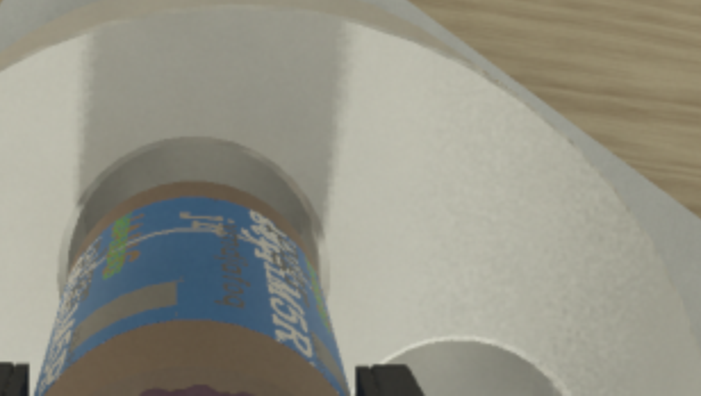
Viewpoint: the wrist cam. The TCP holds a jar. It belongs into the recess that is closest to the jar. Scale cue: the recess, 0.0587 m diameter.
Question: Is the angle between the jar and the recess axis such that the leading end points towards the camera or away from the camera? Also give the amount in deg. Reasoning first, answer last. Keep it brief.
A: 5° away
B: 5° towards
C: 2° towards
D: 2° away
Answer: If it were straight, the jar would be seen about 27° from end-on
It's seen about 29° from end-on
Its rear end leans 29 - 27 = 2° away from the camera, so its leading end points towards the camera
Answer: C
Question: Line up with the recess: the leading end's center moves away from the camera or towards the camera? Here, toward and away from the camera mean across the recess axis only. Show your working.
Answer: Leading end at (193, 303), recess at (193, 273)
Gap along the axis ≈ 6.9 mm
Pushed straight in, it lands at (193, 288)
Its miss has a component of 15.3 px away from the camera
Scale that way ≈ 4.4 px/mm
Offset = 15.3 / 4.4 = 3.5 mm
Answer: towards
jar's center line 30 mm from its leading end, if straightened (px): (192, 385)
